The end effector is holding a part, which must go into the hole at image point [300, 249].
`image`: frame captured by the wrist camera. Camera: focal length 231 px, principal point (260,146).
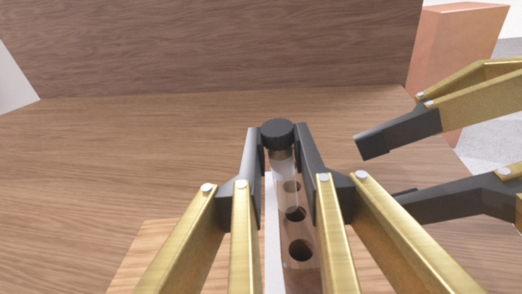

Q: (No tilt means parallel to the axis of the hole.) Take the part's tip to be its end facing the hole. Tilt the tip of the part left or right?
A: Left
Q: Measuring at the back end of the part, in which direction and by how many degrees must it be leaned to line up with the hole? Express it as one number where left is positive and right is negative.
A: -2°
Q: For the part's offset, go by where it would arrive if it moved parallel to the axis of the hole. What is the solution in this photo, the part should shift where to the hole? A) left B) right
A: B
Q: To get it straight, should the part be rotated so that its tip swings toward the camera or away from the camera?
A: Toward the camera
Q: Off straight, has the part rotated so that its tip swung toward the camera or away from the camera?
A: Away from the camera
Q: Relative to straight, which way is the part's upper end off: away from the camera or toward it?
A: Its upper end is off toward the camera.
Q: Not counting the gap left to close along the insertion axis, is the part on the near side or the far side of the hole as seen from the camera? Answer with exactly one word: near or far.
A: far
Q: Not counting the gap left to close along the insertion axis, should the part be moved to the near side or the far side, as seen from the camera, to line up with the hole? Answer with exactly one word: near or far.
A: near
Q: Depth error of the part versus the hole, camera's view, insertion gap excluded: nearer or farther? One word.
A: farther
